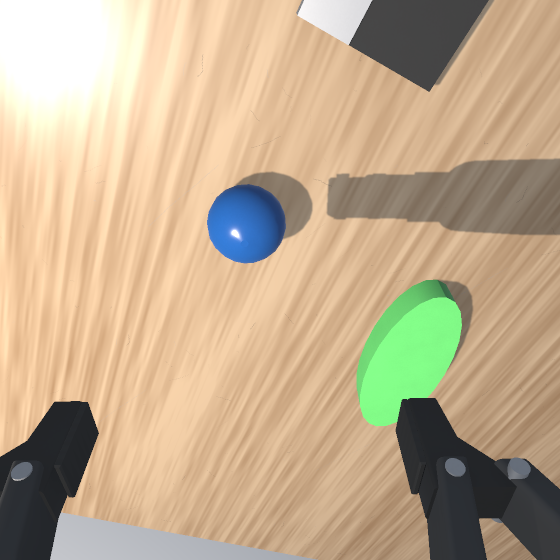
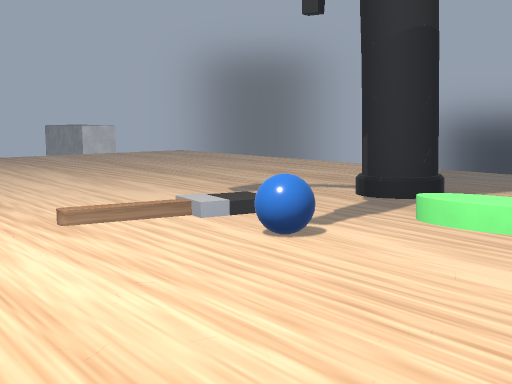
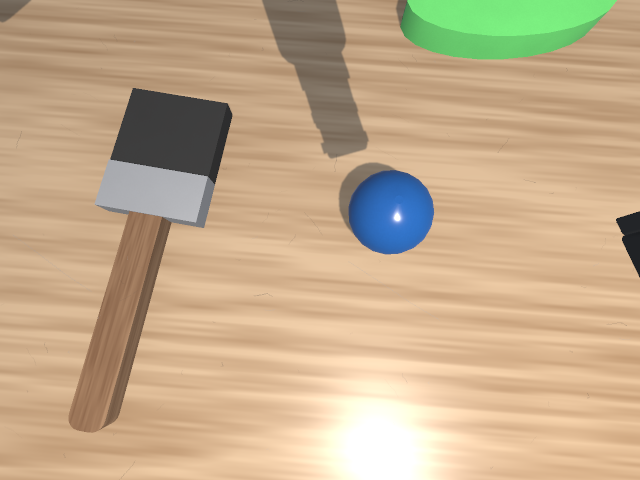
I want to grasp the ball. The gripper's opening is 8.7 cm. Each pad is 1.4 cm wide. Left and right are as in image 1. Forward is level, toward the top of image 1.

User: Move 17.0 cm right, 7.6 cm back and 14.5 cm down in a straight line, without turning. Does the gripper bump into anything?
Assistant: Yes
